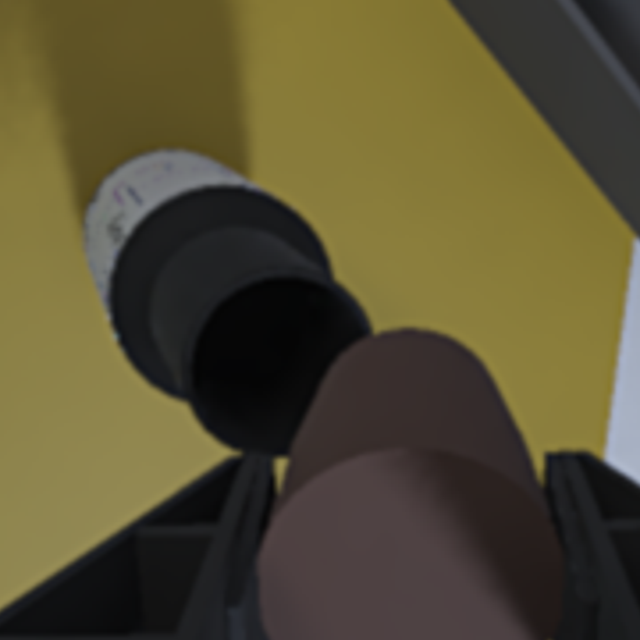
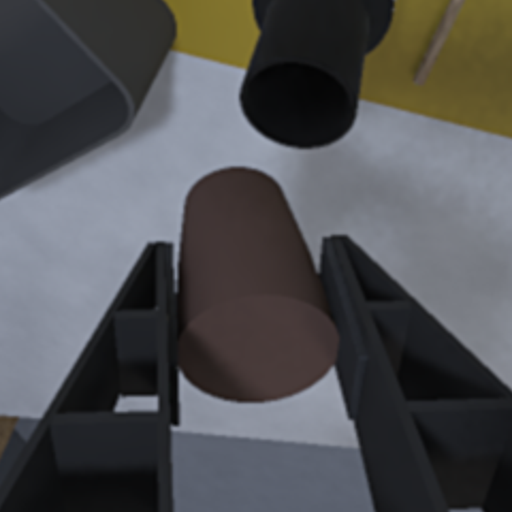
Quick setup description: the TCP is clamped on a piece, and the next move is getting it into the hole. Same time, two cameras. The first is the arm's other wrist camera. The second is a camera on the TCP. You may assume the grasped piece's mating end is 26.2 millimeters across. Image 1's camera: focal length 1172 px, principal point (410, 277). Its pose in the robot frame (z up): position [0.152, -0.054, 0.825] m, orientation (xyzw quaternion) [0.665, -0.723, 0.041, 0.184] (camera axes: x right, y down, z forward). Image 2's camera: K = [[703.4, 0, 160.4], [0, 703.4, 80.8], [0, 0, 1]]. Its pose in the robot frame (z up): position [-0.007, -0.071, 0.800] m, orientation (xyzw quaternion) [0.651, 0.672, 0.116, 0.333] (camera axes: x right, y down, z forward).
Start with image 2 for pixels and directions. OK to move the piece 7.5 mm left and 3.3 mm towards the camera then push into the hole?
No. That move goes the wrong way. Swing the piece's tail end 17.2° left and 9.5° away from the camera, pivoting on its leading end. Move the piece 7.5 mm right and 3.3 mm towards the camera. Then slide it straight in.
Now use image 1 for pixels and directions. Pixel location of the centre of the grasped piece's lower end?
(409, 413)
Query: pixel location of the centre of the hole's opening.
(282, 364)
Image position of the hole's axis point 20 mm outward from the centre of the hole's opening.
(316, 404)
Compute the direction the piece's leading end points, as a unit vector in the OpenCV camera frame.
[-0.01, -0.31, 0.95]
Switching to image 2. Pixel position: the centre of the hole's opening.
(296, 105)
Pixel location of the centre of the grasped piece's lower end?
(234, 206)
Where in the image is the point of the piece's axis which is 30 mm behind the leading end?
(252, 318)
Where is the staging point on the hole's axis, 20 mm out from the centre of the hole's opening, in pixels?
(283, 160)
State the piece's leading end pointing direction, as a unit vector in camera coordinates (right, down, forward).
[-0.01, -0.51, 0.86]
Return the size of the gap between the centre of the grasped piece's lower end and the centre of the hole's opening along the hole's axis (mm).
34.5 mm
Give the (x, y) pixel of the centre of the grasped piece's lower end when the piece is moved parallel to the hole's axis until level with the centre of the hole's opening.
(264, 107)
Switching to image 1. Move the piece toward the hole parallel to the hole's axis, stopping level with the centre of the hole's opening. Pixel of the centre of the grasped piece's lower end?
(334, 344)
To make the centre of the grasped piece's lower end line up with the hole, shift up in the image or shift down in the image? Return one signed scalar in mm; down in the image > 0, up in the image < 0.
2.4
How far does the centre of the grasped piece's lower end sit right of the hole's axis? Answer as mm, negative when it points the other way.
7.8
